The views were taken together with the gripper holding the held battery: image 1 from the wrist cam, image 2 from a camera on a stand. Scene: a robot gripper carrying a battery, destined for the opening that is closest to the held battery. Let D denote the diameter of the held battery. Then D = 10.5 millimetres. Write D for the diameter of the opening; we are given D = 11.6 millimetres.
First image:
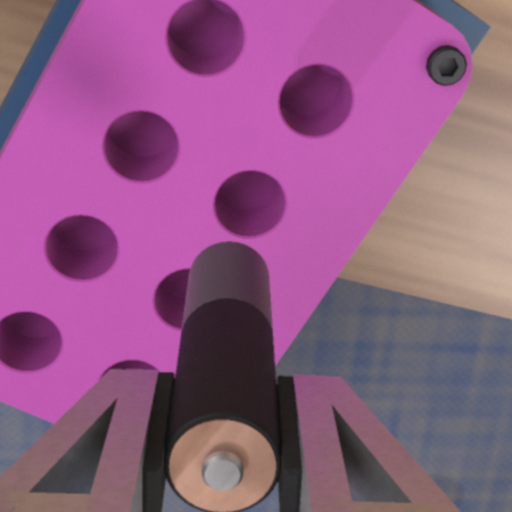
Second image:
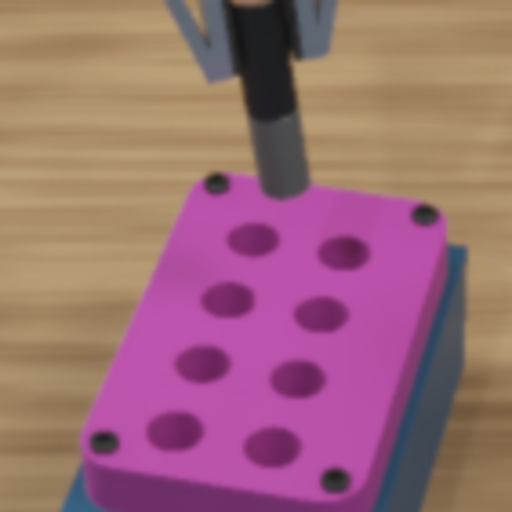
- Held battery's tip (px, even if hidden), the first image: (229, 278)
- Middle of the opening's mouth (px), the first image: (250, 204)
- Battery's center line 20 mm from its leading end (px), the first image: (226, 346)
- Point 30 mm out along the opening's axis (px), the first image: (271, 290)
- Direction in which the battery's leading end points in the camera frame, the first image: [-0.02, -0.34, 0.94]
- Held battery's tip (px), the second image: (285, 185)
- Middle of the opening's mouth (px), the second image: (321, 313)
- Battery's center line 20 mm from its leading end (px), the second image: (270, 100)
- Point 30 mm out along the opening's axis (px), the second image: (318, 199)
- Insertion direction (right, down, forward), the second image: [-0.02, 0.68, 0.74]
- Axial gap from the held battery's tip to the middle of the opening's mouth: 32.2 mm
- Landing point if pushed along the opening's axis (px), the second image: (290, 309)
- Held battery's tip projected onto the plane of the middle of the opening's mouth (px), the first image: (214, 186)
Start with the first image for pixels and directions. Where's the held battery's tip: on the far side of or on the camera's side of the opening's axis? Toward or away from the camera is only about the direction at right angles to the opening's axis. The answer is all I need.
Camera's side
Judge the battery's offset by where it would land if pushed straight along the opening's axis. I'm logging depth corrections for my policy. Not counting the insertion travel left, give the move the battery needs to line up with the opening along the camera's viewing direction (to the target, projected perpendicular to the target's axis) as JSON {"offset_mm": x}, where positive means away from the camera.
{"offset_mm": 4.3}
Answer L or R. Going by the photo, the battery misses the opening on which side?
L
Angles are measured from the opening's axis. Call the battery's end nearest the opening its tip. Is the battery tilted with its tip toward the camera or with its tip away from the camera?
It's tilted 6° with its tip away from the camera.
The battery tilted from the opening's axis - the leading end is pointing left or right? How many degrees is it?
4° right
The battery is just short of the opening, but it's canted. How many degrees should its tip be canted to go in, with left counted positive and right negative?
+4°
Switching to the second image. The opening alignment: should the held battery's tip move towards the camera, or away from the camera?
Towards
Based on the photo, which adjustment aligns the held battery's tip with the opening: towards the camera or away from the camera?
Towards
